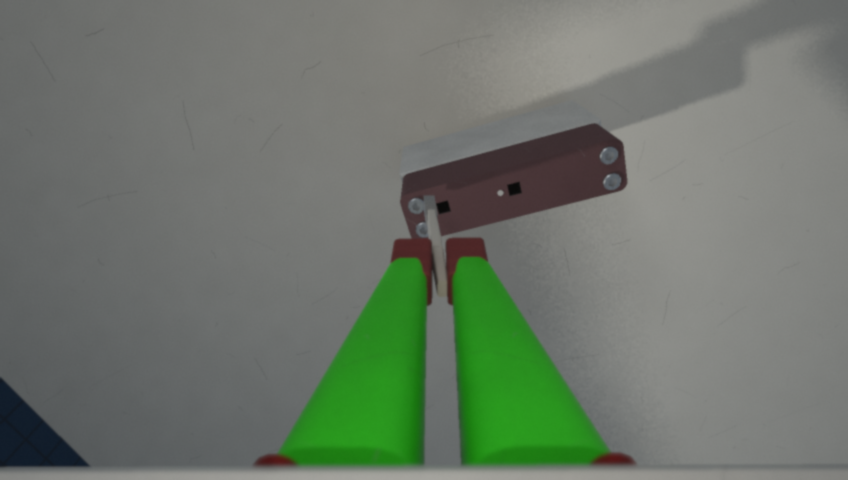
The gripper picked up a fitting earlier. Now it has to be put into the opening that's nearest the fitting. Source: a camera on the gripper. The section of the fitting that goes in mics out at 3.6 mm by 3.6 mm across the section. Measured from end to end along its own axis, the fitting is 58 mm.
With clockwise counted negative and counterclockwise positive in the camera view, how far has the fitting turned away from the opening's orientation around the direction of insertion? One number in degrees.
-17°

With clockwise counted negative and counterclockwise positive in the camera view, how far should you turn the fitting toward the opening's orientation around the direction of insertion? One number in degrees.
+17°

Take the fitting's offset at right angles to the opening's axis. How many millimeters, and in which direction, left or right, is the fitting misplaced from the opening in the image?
5 mm, left

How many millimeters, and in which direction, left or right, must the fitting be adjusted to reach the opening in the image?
5 mm, right

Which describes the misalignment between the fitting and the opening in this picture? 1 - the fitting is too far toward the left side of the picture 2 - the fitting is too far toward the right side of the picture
1

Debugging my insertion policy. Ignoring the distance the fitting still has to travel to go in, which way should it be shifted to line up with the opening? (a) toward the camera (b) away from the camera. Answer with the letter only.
b

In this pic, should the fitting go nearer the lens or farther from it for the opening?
Farther

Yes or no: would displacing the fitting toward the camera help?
No

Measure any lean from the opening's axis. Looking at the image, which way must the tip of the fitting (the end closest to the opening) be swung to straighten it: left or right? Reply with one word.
right

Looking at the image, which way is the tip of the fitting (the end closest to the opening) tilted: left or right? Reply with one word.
left
